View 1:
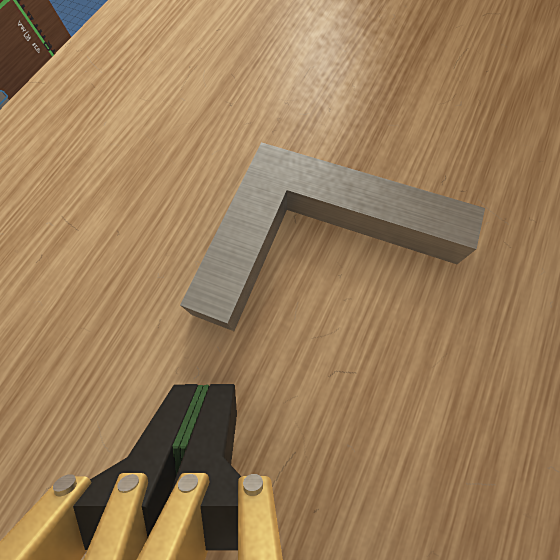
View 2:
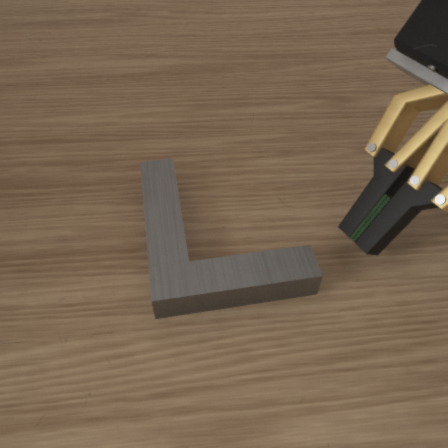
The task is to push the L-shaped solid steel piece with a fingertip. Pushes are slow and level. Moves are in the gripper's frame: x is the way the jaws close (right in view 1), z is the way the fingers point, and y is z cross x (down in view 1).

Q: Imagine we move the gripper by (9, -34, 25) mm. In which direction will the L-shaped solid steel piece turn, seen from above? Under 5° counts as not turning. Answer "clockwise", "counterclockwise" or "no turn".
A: clockwise

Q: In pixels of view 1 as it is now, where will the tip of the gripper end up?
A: (234, 289)

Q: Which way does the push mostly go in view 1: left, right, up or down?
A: up

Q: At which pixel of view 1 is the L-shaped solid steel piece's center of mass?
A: (313, 220)

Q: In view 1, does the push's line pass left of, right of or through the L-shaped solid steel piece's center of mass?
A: Left of it
